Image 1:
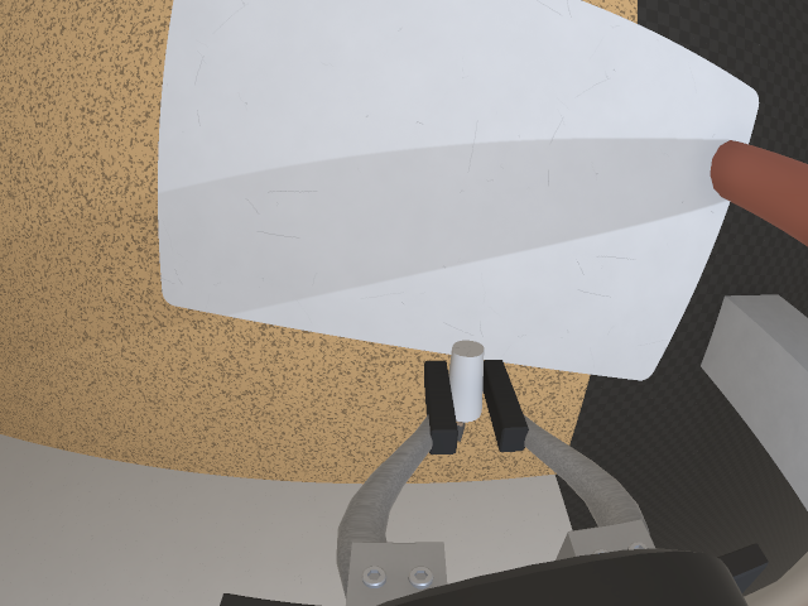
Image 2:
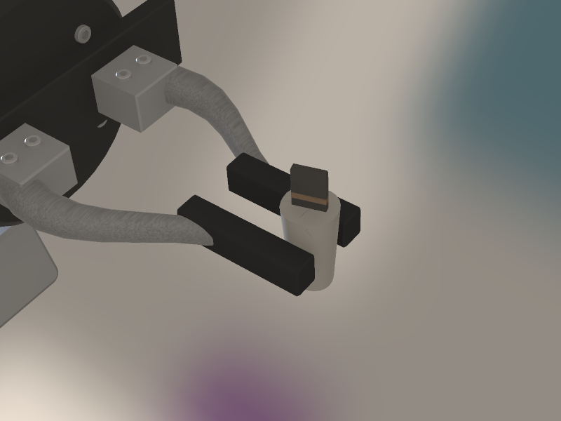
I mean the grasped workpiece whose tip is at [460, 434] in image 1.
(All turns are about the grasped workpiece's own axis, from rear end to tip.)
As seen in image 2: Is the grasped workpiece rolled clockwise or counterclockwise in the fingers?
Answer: Counterclockwise
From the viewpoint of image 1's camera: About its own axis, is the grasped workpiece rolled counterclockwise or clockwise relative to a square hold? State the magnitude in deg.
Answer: Clockwise, 17 degrees
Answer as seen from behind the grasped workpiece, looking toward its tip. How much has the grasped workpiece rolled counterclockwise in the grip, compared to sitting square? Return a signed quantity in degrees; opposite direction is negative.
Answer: -17
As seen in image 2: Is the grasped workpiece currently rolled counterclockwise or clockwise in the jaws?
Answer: Counterclockwise
